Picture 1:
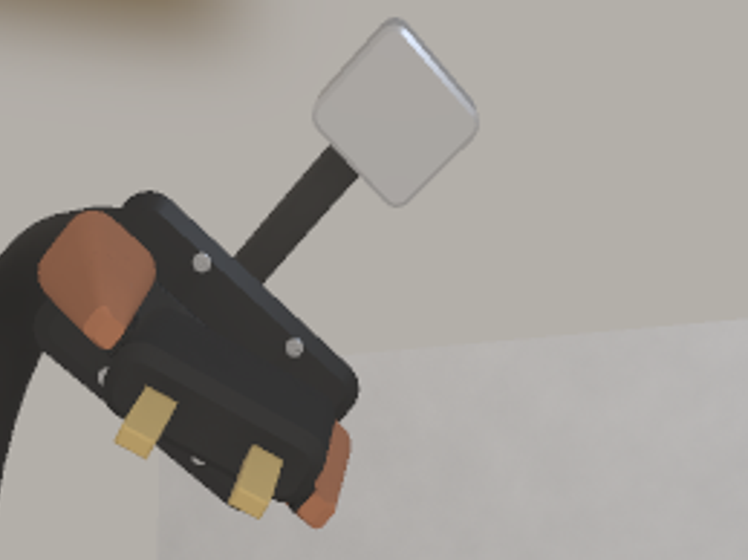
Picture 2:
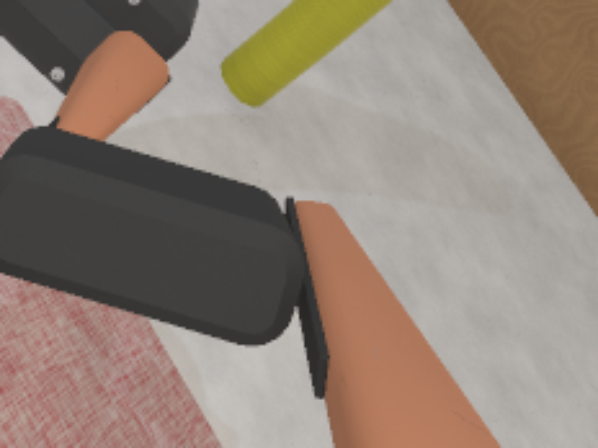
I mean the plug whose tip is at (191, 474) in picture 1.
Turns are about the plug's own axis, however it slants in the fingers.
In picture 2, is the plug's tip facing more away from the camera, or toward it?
Away
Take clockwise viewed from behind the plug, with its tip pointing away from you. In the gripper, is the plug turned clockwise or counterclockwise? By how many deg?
Clockwise, 14 deg
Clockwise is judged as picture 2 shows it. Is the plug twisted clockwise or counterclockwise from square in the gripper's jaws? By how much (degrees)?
Clockwise, 14 deg
